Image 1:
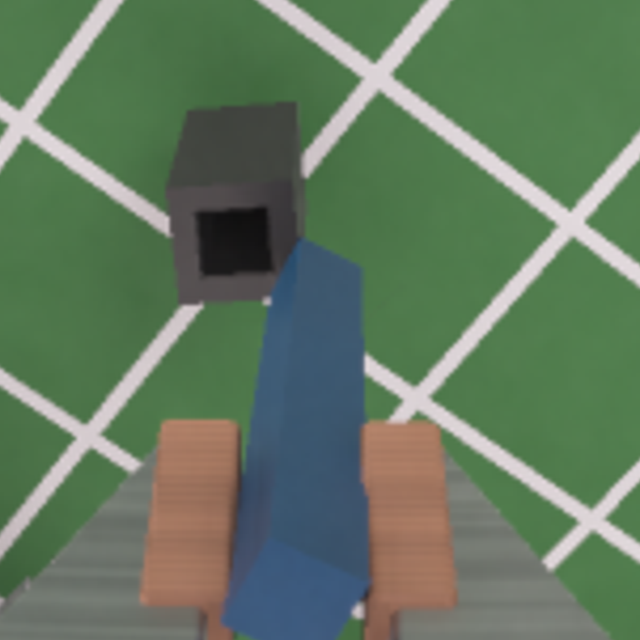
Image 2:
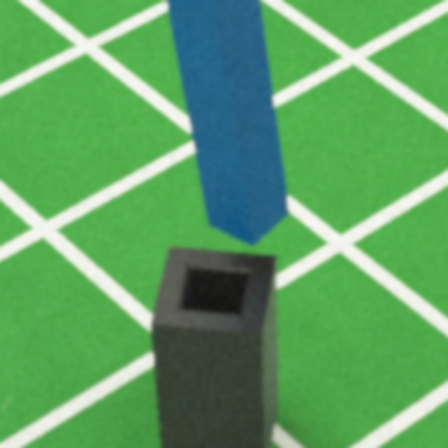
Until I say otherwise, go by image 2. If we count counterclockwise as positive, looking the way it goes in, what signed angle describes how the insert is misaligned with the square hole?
-31°
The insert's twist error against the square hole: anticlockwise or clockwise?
The twist error is clockwise.
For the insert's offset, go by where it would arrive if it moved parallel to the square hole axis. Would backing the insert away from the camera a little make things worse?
Yes
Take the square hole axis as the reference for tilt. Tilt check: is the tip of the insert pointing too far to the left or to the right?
right
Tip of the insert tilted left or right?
Right
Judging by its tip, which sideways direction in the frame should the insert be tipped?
Left
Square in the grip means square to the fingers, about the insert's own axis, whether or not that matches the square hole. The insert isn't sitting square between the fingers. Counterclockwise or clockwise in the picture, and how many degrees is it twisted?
Clockwise, 26°
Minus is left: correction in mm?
-5 mm
